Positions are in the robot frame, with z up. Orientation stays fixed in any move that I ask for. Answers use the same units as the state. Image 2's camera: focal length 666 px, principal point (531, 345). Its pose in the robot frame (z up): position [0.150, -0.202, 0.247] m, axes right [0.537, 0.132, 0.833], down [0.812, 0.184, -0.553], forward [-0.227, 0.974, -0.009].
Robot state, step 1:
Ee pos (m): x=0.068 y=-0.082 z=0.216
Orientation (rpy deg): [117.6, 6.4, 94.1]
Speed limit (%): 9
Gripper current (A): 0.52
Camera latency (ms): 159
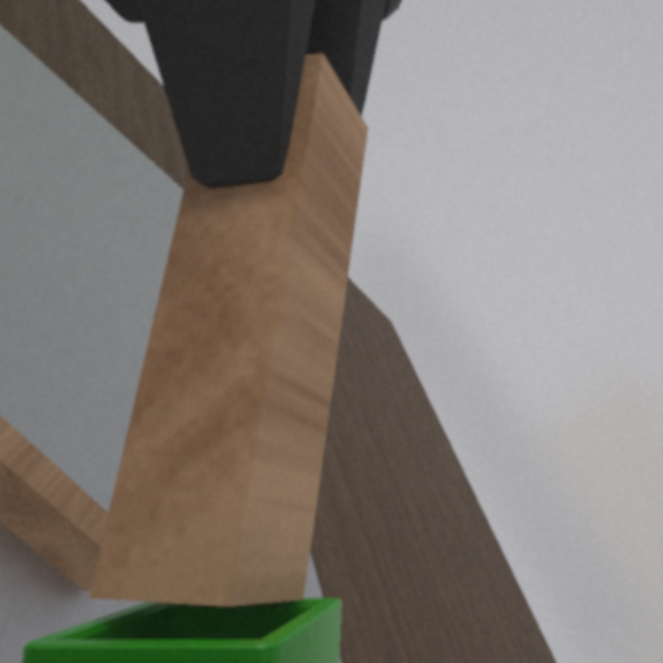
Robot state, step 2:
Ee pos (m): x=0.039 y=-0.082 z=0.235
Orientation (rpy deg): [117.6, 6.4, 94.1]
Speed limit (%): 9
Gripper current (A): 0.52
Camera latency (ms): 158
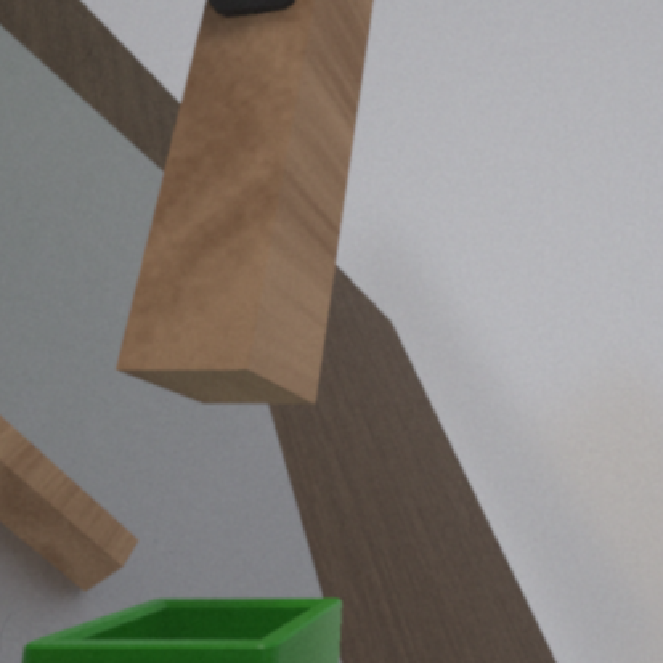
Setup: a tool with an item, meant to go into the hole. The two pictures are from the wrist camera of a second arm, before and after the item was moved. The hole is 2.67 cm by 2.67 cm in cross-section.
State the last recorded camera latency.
158 ms

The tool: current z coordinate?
0.235 m

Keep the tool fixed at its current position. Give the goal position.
x=0.039 y=-0.082 z=0.235
